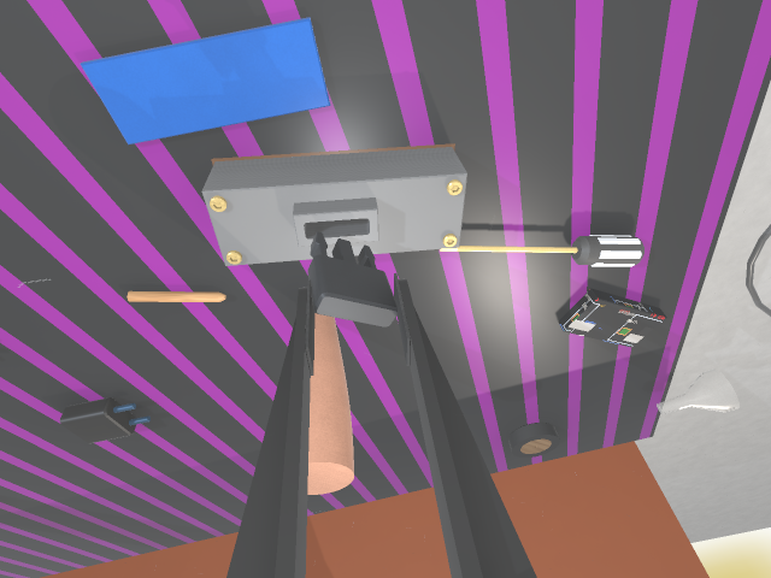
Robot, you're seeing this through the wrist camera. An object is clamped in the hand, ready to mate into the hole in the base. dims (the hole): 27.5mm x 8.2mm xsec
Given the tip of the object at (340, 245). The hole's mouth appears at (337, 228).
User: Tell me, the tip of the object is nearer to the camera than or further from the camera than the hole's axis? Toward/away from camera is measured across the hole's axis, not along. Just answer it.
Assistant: further
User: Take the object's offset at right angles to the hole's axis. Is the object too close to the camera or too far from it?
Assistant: Too far
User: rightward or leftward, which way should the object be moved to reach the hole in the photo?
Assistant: leftward
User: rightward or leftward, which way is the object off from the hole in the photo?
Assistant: rightward
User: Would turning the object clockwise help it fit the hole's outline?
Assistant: No.
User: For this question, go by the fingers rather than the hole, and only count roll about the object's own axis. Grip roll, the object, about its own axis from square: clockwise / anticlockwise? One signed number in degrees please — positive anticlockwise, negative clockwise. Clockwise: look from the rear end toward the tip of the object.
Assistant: -28
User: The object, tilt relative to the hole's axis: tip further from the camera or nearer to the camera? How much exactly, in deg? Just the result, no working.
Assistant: nearer, 1°
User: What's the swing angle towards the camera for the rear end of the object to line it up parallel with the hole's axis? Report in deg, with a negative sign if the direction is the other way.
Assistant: 1
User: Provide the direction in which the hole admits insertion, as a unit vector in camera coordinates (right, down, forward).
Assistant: [-0.11, -0.64, 0.76]
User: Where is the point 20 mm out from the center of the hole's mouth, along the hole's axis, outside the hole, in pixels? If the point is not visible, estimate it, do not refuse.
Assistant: (338, 256)
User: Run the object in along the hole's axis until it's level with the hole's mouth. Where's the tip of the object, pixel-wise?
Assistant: (340, 236)
